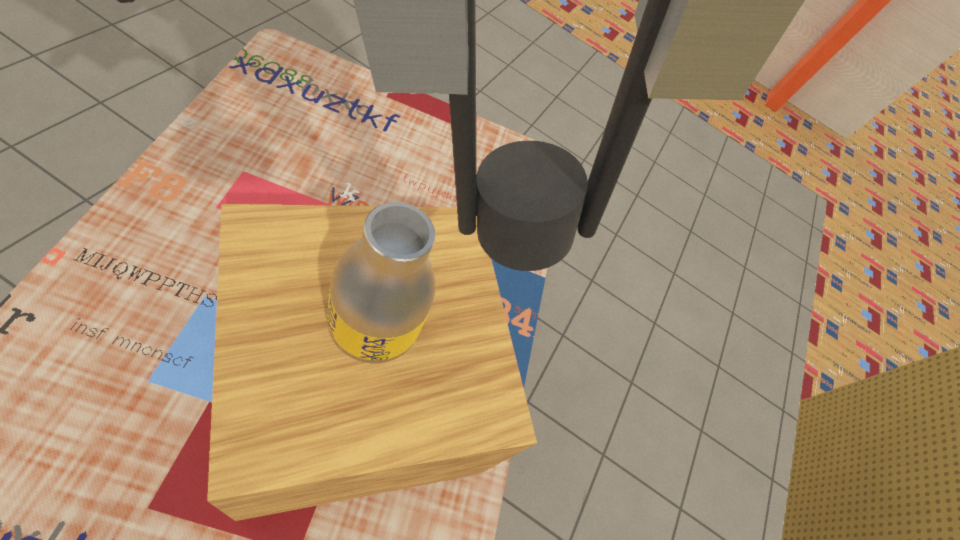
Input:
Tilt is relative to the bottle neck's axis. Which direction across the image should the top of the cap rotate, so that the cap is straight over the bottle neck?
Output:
Right
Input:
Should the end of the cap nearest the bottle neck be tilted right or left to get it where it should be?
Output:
left
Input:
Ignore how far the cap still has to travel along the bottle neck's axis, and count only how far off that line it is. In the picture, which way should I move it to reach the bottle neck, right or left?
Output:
left
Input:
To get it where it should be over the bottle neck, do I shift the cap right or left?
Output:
left
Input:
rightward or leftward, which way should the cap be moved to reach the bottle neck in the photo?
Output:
leftward
